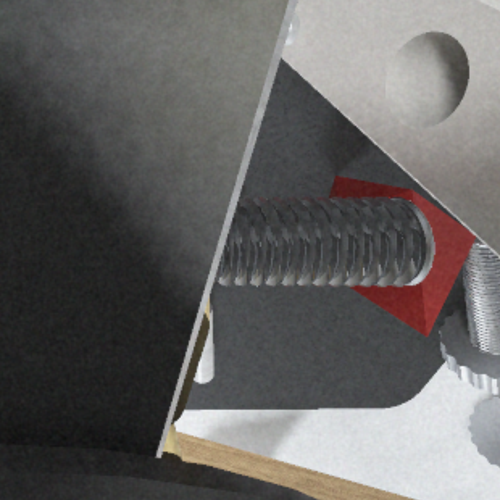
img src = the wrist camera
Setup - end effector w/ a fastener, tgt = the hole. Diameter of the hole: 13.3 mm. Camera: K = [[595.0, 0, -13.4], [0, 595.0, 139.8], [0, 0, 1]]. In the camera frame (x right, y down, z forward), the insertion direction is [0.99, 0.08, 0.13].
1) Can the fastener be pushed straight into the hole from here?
Not yet. Swing the fastener's rear end 4.7 degrees toward the top of the picture and 7.6 degrees toward the viewer, pivoting on its tip. Shift the fastener 21.9 mm toward the top of the picture and 2.2 mm away from the viewer. Then push it straight in.

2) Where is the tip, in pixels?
(404, 241)

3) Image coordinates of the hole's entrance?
(423, 80)

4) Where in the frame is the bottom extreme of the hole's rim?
(419, 128)

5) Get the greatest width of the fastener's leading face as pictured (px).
88

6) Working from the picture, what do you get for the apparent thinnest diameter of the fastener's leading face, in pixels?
59

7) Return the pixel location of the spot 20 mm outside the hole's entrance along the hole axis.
(289, 66)

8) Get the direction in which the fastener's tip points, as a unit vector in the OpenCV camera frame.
[1.00, 0.00, 0.00]

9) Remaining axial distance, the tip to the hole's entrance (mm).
2.6 mm

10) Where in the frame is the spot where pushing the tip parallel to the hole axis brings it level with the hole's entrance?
(421, 242)
